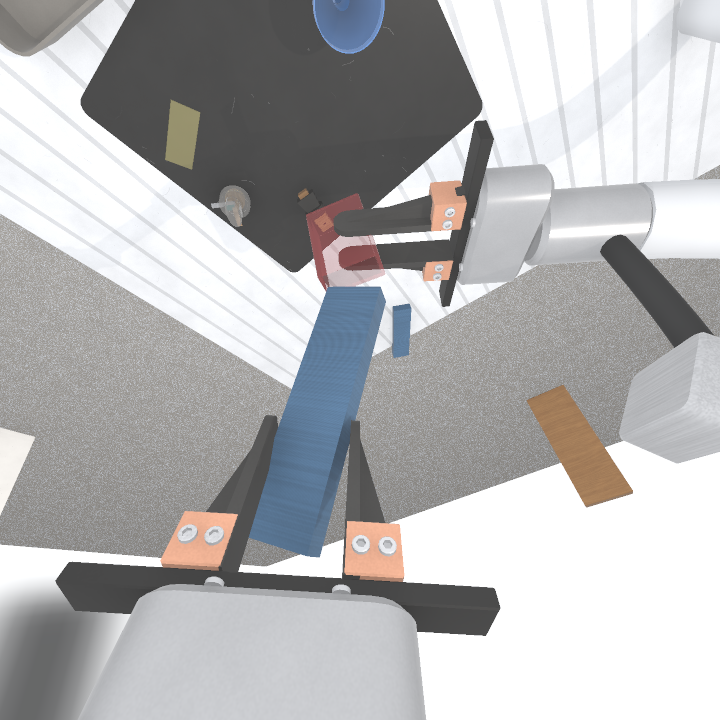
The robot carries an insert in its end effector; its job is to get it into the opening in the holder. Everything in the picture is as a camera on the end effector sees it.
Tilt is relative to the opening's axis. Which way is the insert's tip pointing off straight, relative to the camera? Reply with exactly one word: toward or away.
toward
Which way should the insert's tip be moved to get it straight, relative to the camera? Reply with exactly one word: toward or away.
away
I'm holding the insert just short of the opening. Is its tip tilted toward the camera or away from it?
Toward the camera.
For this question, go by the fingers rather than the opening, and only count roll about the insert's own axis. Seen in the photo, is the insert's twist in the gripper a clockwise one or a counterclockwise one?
It's a counterclockwise twist.
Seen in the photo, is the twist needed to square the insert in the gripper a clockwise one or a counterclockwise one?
It's a clockwise twist.
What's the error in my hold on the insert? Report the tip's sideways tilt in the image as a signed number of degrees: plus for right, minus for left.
25.7°
